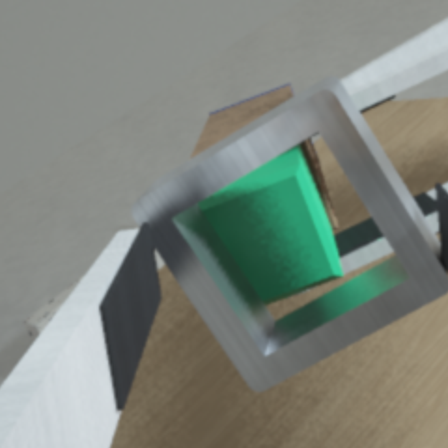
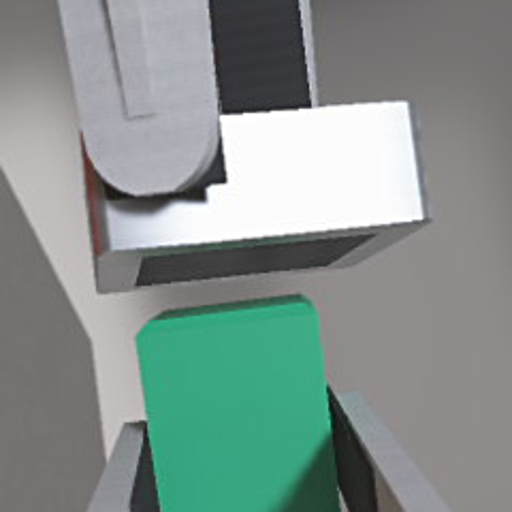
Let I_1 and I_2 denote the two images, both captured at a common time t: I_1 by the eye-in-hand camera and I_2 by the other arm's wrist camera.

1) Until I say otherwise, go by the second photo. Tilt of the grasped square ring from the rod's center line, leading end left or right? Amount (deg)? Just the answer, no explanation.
0°
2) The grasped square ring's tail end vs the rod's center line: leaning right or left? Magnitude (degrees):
0°
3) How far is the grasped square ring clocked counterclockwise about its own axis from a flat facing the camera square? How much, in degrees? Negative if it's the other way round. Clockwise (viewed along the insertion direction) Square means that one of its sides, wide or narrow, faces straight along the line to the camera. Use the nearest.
+9
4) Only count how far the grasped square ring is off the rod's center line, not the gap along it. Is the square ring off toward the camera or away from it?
toward
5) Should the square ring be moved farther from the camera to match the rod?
Yes
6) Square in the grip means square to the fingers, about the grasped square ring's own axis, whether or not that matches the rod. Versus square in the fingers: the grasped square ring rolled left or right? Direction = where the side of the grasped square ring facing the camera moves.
right
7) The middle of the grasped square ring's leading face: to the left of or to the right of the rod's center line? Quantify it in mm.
right, 3.2 mm
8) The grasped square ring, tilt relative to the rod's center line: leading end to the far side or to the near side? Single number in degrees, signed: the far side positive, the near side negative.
-9
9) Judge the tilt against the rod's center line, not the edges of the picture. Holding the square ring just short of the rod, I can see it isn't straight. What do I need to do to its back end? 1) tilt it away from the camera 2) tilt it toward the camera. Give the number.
2
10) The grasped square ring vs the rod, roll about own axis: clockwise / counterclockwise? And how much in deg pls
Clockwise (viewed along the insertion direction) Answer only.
counterclockwise, 11°
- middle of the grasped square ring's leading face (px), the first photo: (299, 220)
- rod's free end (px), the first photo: (263, 244)
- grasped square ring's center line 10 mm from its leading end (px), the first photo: (293, 239)
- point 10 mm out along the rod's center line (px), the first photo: (263, 261)
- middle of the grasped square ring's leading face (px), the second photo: (246, 262)
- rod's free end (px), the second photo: (228, 306)
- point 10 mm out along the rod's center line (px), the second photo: (219, 236)
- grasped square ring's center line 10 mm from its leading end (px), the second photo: (237, 188)
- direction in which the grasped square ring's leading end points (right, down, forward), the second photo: [0.13, 0.99, -0.04]
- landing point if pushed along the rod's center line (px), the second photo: (252, 307)
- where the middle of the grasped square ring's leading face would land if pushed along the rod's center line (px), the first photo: (298, 212)
